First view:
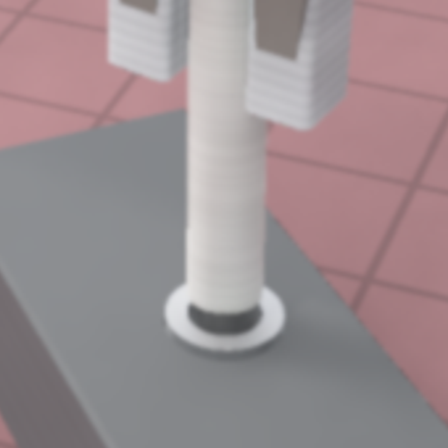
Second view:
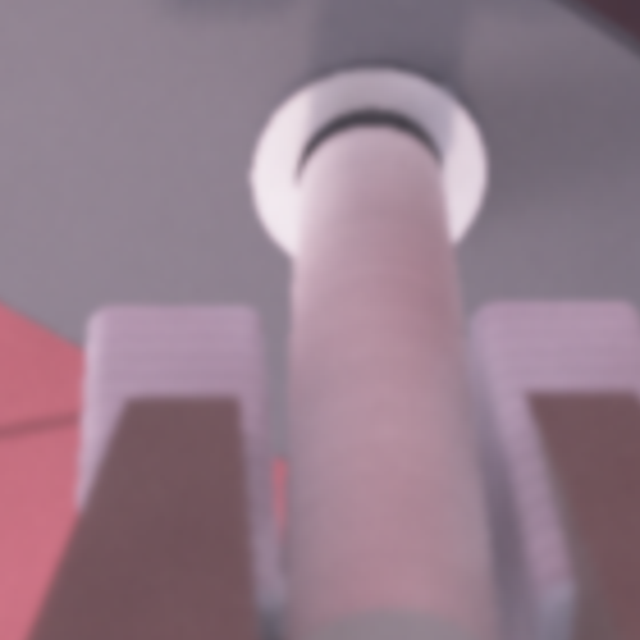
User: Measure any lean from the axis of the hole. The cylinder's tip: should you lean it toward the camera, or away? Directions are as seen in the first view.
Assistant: away
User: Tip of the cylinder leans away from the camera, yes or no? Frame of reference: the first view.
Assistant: No
